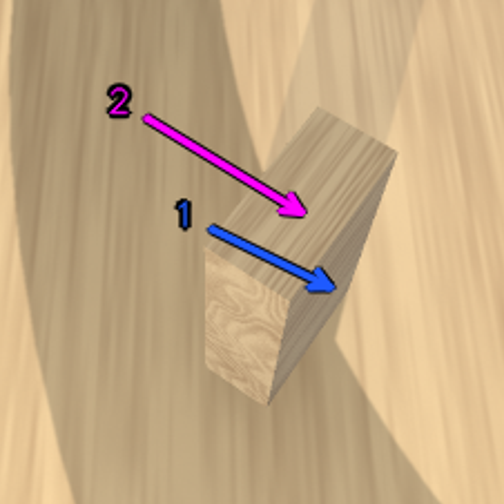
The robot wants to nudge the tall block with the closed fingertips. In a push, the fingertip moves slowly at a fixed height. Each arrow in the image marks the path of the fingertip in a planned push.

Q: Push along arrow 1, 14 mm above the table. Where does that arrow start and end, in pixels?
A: From [211, 229] to [329, 287]

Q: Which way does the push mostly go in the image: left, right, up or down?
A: right

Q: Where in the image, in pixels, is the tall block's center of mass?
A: [289, 273]

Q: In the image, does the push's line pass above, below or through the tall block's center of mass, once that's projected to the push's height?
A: Above it

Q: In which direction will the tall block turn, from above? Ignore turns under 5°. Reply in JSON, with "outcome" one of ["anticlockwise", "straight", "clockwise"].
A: {"outcome": "clockwise"}
